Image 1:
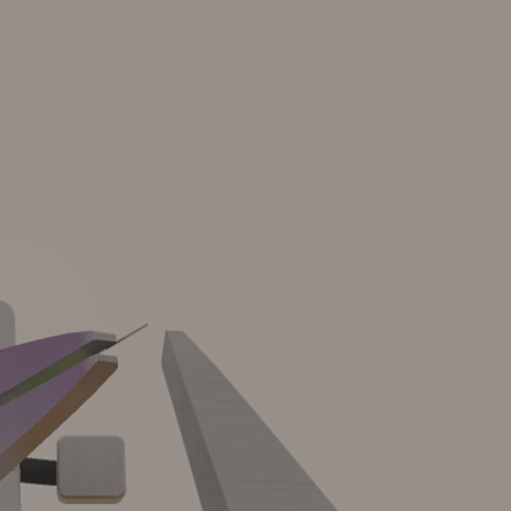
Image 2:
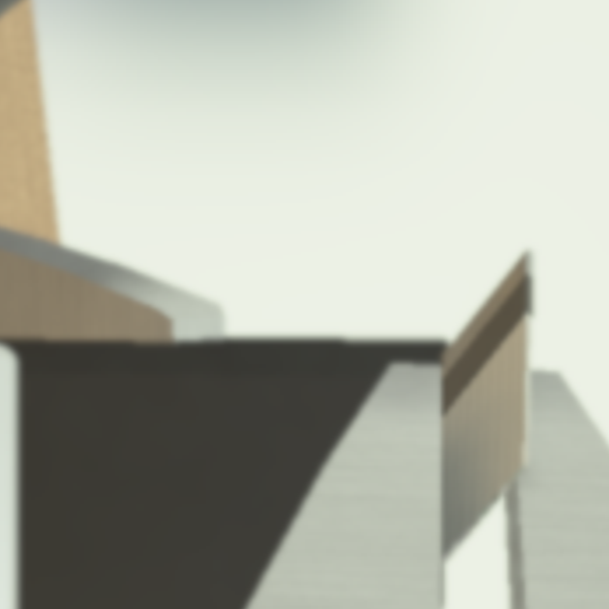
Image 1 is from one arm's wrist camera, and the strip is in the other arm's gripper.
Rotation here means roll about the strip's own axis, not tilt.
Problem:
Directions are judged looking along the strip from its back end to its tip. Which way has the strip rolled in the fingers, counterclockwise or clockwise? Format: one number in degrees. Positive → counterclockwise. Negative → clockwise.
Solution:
-32
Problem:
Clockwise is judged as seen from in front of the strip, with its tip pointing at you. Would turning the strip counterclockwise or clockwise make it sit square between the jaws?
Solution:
Clockwise
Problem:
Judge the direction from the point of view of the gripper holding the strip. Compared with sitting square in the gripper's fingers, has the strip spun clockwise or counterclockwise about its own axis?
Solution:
Clockwise
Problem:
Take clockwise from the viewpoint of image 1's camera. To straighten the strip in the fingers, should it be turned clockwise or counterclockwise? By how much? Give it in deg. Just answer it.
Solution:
Clockwise, 32 degrees
